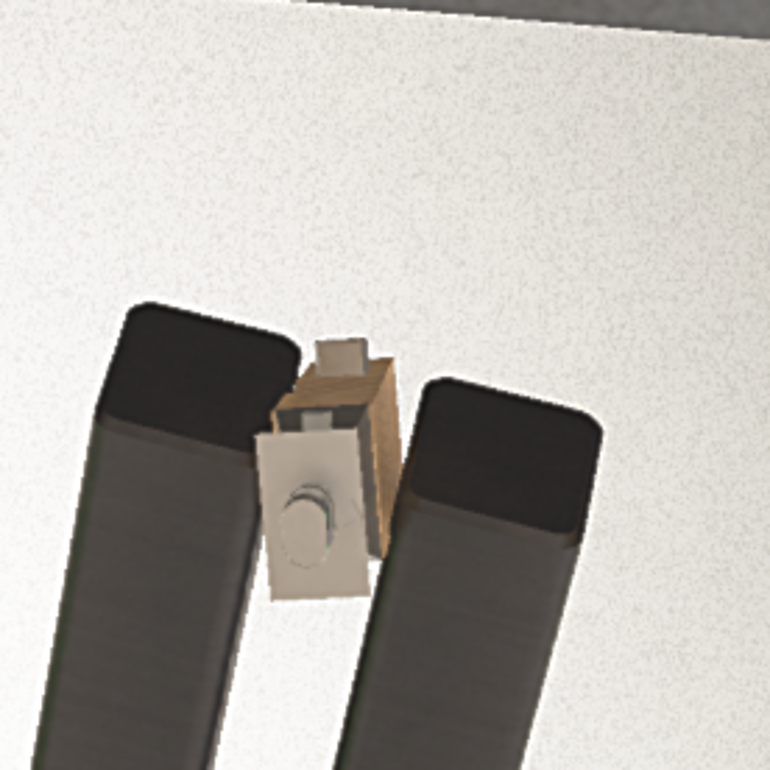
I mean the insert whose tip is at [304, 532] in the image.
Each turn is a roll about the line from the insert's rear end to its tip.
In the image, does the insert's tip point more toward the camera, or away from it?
toward

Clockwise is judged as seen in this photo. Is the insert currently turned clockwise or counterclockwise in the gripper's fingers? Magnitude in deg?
counterclockwise, 18.1°
